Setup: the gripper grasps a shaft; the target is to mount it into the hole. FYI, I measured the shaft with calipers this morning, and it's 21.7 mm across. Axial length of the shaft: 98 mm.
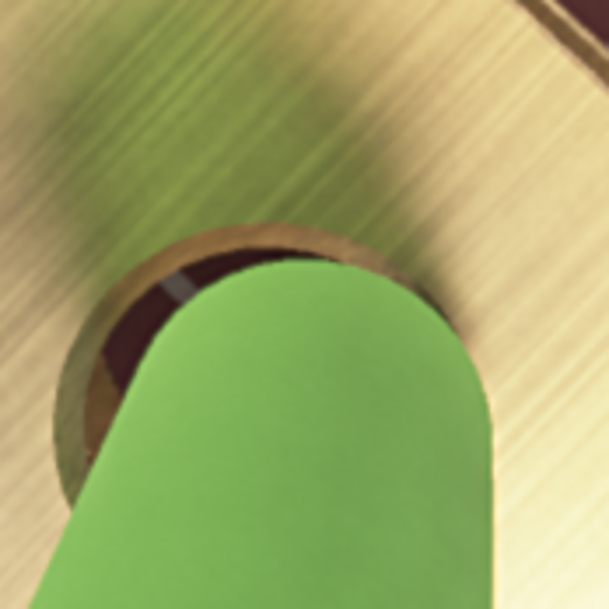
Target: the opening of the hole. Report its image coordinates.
(266, 430)

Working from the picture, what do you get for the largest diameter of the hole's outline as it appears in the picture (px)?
368

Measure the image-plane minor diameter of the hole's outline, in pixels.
352

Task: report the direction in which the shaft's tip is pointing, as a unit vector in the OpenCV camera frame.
[0.10, -0.06, 0.99]

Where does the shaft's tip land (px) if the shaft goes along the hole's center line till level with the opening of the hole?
(306, 424)

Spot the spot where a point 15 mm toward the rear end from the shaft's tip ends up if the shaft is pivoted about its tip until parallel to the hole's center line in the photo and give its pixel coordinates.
(319, 538)

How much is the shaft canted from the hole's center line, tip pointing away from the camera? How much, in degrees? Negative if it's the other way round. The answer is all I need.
5
